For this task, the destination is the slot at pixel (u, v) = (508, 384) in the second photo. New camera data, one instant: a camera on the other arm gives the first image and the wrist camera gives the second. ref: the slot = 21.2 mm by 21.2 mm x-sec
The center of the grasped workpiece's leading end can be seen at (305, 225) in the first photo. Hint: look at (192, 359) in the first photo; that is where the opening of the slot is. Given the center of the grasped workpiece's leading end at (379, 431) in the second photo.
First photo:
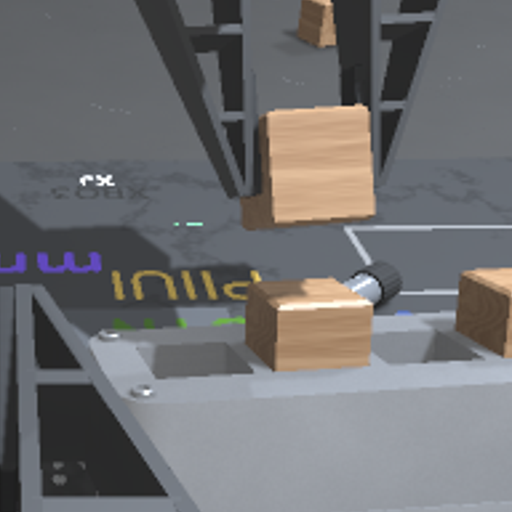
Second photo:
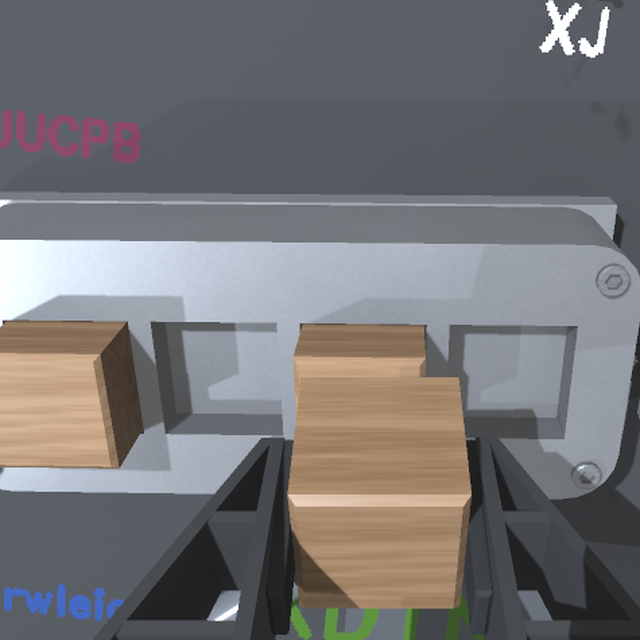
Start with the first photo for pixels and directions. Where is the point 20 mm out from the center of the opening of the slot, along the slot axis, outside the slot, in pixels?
(194, 271)
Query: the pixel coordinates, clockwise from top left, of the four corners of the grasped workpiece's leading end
(248, 230), (277, 226), (368, 220), (331, 224)
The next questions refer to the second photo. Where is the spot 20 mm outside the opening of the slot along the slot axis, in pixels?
(523, 438)
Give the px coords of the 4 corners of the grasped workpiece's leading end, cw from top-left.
(309, 378), (450, 378), (443, 479), (316, 479)
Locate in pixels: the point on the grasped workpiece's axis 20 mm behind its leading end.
(379, 542)
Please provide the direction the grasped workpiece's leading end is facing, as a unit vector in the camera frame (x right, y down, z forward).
[0.00, -0.68, 0.73]
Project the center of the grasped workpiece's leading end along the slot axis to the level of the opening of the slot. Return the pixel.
(384, 349)
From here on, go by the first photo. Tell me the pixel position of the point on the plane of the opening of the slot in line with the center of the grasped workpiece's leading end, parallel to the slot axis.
(298, 362)
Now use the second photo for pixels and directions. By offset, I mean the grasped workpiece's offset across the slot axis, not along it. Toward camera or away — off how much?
9.1 mm toward the camera.
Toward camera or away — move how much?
9.1 mm away from the camera.
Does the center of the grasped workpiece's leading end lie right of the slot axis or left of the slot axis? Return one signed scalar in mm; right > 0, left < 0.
-20.3
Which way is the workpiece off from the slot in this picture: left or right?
left
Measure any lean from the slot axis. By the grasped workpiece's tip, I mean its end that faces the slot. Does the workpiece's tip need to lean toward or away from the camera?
It needs to lean away from the camera.
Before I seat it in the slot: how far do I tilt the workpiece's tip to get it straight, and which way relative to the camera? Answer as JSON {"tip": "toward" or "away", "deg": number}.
{"tip": "away", "deg": 14}
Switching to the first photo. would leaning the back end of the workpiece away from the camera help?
no
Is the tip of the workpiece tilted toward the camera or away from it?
toward
